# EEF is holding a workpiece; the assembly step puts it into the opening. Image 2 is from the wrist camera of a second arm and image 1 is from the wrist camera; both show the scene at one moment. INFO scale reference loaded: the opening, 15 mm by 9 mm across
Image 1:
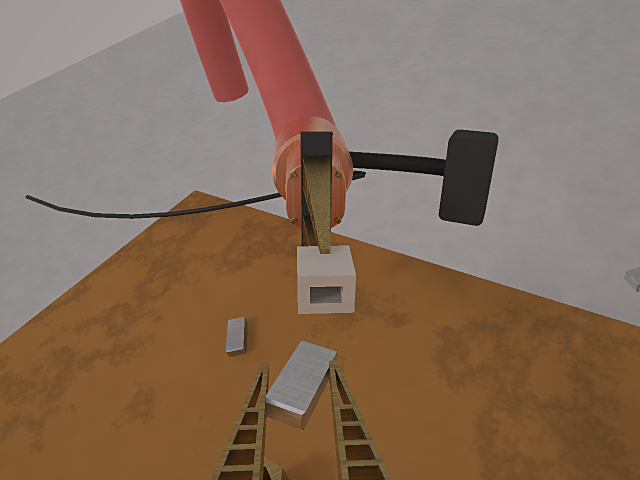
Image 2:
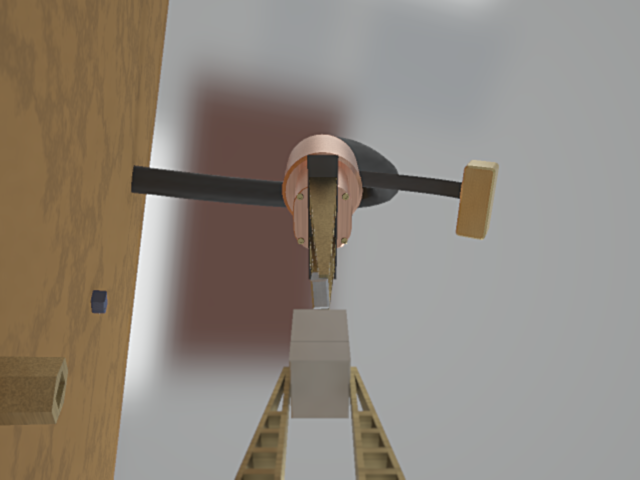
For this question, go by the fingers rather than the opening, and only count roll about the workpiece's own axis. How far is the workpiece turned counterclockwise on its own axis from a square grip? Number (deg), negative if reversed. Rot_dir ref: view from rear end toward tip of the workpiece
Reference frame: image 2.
-4
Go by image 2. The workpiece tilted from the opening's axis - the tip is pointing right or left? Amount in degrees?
Left, 1°
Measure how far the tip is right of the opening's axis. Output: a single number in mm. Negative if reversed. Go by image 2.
0.1
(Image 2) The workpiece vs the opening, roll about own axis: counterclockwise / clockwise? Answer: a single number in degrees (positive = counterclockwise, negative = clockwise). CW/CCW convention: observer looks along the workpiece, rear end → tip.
-4
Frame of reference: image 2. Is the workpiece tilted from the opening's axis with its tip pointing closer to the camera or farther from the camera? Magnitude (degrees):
Closer, 23°
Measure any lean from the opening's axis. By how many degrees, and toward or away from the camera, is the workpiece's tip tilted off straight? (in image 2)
23 degrees, toward the camera.
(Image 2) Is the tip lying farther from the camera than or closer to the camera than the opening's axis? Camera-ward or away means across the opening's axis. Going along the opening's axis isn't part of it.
Farther
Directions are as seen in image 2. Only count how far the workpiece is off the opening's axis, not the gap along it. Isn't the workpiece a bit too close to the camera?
No
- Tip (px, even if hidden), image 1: (318, 353)
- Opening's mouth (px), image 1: (326, 295)
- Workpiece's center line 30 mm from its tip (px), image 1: (286, 409)
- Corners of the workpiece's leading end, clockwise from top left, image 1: (304, 341), (335, 351), (333, 364), (303, 354)
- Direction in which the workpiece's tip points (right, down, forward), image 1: [0.35, -0.41, 0.84]
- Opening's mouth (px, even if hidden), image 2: (319, 337)
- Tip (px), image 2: (320, 294)
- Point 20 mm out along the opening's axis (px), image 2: (319, 308)
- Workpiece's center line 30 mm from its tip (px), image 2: (320, 285)
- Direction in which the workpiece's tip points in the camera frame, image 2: [-0.01, 0.05, -1.00]
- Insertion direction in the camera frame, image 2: [0.00, 0.44, -0.90]
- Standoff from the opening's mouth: 39.8 mm
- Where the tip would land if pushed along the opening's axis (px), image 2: (320, 347)
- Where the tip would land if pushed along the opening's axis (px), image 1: (314, 295)
